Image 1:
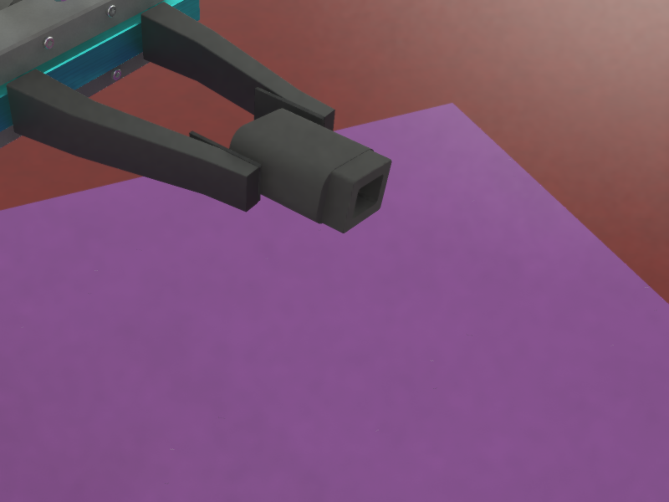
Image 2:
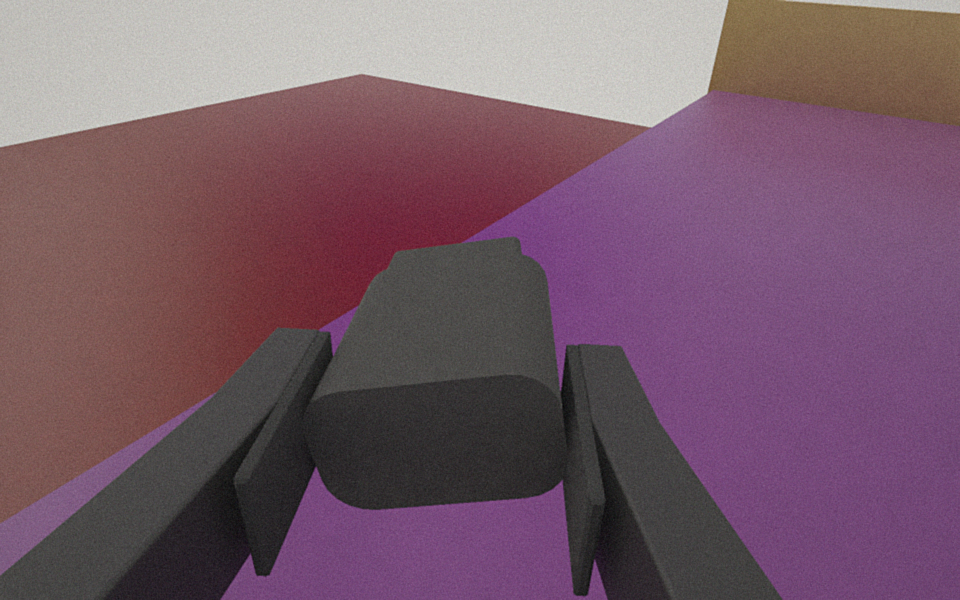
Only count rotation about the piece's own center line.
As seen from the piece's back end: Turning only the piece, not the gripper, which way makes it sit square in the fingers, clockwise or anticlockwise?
clockwise
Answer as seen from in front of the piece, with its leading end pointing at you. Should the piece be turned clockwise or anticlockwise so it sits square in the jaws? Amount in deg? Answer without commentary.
anticlockwise, 11°
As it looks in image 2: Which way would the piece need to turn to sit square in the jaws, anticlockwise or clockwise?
clockwise
